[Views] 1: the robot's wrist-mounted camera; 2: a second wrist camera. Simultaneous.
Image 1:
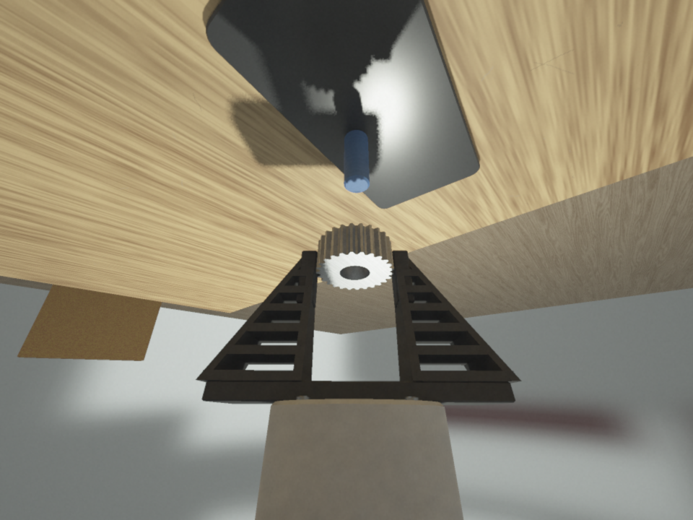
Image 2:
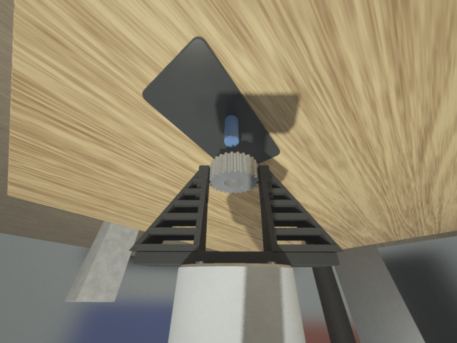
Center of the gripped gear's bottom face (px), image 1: [354, 246]
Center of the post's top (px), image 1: [356, 185]
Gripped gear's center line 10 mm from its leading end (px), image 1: [354, 264]
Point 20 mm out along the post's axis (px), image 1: [357, 218]
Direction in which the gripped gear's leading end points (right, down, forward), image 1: [0.00, -0.85, 0.52]
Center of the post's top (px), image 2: [231, 142]
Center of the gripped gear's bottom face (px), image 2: [233, 165]
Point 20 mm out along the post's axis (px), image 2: [231, 158]
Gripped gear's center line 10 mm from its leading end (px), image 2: [233, 177]
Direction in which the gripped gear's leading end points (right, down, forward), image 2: [0.00, -0.85, 0.52]
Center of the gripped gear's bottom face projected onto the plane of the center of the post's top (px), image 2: [233, 137]
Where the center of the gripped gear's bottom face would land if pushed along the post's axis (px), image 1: [354, 192]
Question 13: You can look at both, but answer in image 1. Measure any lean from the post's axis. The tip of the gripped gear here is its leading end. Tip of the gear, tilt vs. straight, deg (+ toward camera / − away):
-7°
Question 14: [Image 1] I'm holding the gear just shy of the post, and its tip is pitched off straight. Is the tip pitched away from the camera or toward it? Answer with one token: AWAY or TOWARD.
AWAY
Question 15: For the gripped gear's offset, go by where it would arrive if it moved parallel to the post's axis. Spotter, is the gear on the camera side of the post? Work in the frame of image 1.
No
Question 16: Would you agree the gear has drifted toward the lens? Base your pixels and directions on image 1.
No
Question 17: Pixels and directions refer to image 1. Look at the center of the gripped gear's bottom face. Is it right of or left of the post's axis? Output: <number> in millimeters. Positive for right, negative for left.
-1.4
